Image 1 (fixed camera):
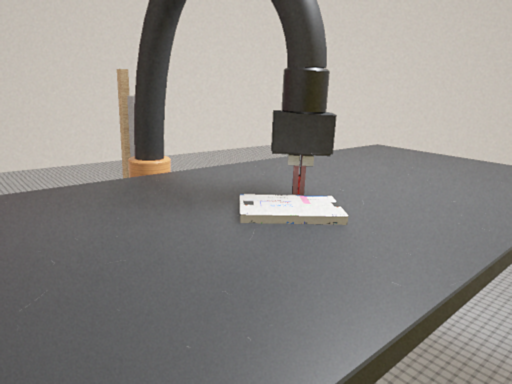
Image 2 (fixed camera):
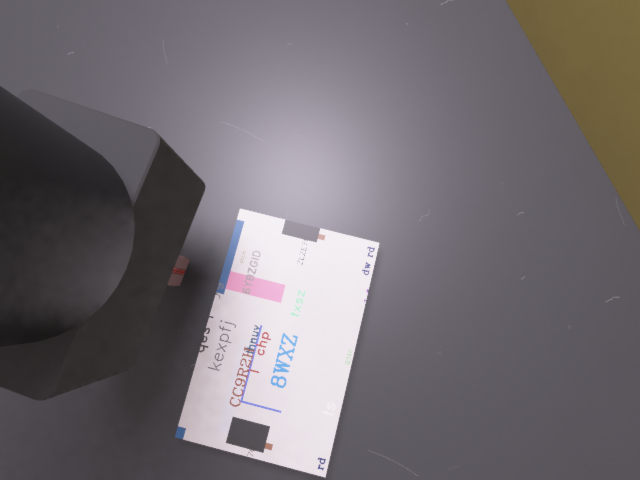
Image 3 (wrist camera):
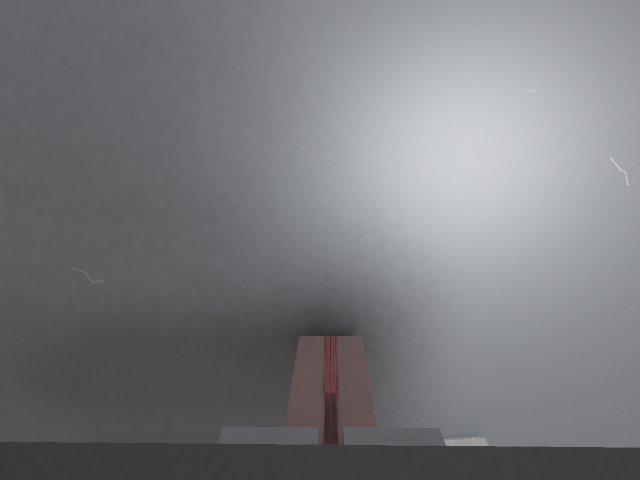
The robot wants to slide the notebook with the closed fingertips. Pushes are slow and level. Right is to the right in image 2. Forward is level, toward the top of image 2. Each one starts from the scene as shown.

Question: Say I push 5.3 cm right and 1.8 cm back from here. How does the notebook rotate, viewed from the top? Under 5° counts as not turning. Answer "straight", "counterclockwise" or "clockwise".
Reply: clockwise

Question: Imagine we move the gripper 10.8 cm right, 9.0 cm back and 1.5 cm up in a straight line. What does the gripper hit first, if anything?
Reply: The notebook

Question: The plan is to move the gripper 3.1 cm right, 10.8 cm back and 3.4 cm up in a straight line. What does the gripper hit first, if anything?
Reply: Nothing

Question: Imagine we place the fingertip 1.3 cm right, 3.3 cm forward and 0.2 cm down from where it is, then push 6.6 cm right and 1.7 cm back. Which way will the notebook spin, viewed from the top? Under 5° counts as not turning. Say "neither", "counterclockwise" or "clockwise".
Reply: clockwise

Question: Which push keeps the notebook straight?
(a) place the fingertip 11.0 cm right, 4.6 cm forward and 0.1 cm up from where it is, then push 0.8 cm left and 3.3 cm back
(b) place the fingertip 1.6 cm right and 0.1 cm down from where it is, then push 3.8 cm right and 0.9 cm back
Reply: (a)

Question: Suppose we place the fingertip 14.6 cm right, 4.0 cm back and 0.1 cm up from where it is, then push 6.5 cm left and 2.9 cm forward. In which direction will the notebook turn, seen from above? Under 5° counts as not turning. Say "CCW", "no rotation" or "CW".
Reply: CCW
